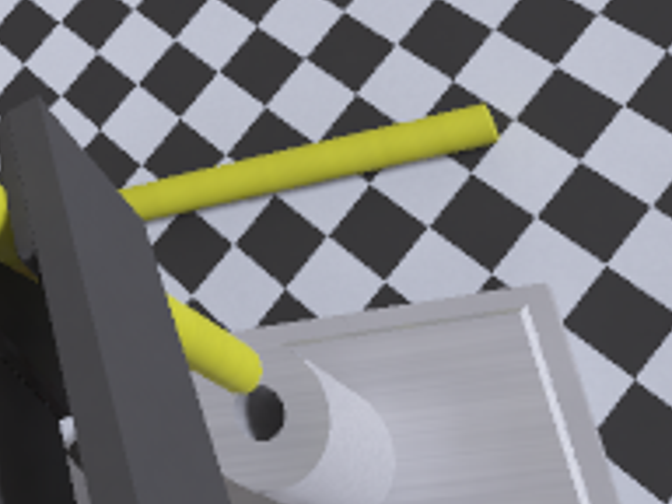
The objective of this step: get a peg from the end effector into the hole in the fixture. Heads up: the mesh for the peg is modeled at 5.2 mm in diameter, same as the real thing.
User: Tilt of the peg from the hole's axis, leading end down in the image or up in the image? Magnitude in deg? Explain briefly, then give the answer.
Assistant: Leading end at (237, 368)
50 mm back along its center line: (39, 247)
If it were straight, that would be at (39, 247)
The difference has a component of 0.2 px up in the image
At about 12.06 px/mm, that's 0.2 / 12.06 = 0.0 mm
Its back end leans asin(0.0 / 50) = 0° that way
Answer: 0 degrees
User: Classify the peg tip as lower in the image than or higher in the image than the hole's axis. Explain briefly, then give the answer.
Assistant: Leading end at (237, 368), hole at (258, 412)
Gap along the axis ≈ 11.9 mm
Pushed straight in, it lands at (273, 389)
Its miss has a component of 27.1 px up in the image
Scale that way ≈ 9.12 px/mm
Offset = 27.1 / 9.12 = 3.0 mm
Answer: Higher
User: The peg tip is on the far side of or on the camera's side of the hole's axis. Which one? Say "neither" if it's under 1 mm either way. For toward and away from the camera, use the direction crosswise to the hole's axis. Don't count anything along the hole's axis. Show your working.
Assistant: Leading end at (237, 368), hole at (258, 412)
Gap along the axis ≈ 11.9 mm
Pushed straight in, it lands at (273, 389)
Its miss has a component of 4.3 px towards the camera
Scale that way ≈ 9.36 px/mm
Offset = 4.3 / 9.36 = 0.5 mm
Answer: neither
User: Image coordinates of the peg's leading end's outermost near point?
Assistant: (259, 380)
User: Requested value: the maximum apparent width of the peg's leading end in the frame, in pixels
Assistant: 53 px
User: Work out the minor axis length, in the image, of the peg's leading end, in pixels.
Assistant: 47 px
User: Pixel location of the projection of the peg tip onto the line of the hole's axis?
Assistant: (222, 392)
